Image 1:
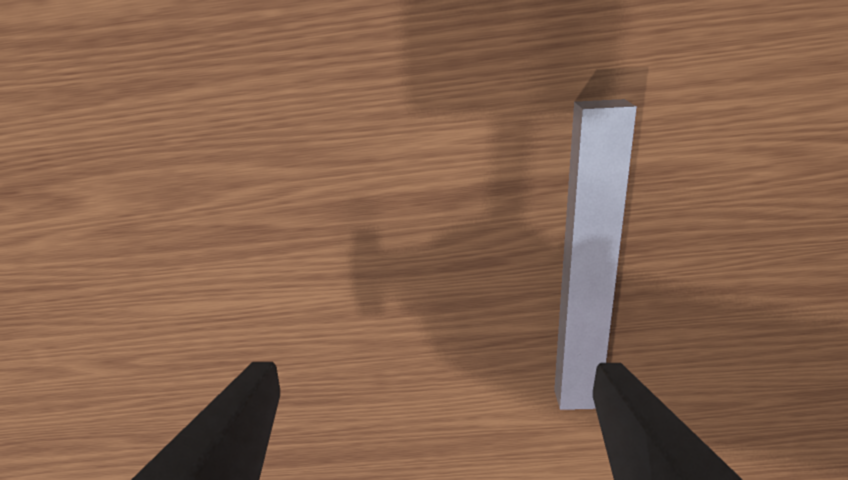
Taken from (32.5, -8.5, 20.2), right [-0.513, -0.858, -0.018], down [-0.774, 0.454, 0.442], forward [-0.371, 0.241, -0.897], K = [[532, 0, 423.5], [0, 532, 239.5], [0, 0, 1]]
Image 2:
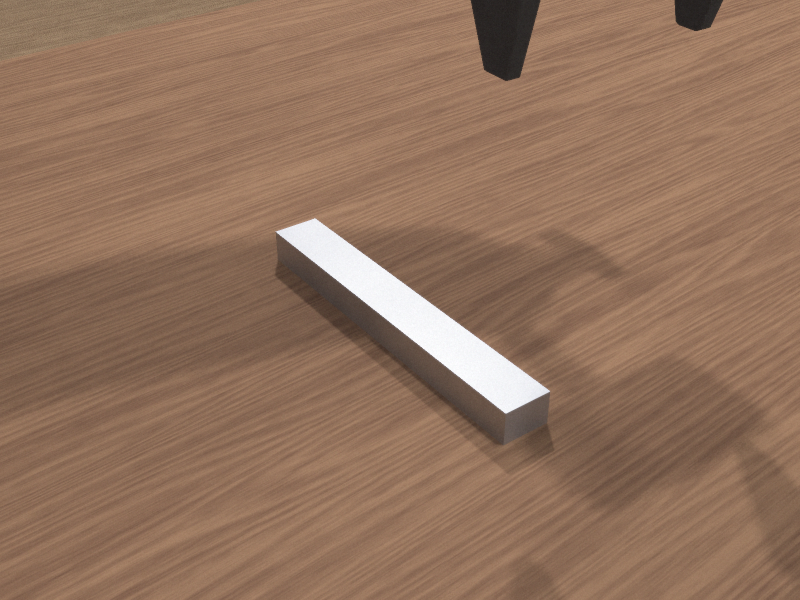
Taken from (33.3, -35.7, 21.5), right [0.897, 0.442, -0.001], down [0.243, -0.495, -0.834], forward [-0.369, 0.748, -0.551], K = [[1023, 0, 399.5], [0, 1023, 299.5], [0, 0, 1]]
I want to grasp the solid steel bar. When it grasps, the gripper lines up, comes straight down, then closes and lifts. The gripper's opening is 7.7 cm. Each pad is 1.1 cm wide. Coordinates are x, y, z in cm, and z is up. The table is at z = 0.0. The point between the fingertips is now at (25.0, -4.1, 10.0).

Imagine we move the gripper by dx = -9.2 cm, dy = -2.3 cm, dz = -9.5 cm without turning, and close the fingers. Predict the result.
It's held firmly, and lifts cleanly.
